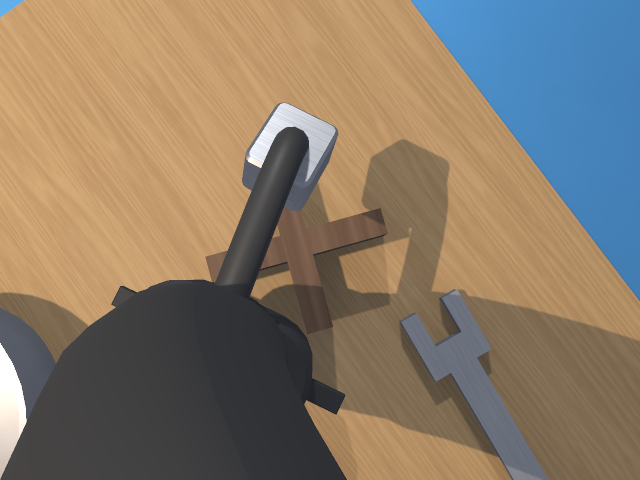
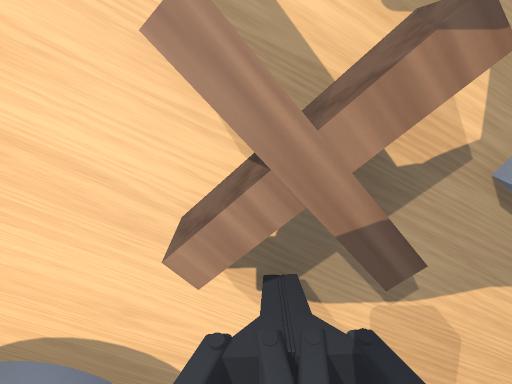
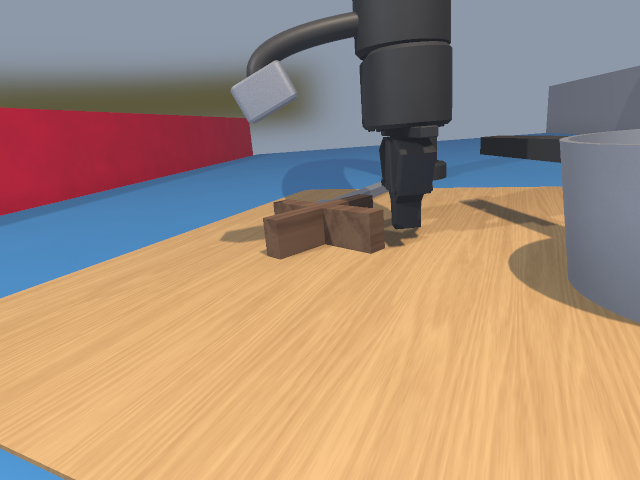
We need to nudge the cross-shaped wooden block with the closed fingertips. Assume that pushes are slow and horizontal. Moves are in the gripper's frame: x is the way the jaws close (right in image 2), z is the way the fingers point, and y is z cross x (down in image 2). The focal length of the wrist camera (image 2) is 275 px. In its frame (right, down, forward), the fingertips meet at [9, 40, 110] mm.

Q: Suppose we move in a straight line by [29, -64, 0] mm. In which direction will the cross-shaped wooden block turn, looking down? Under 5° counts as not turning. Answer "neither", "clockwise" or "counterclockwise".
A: counterclockwise

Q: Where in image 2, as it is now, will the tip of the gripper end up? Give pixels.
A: [379, 129]
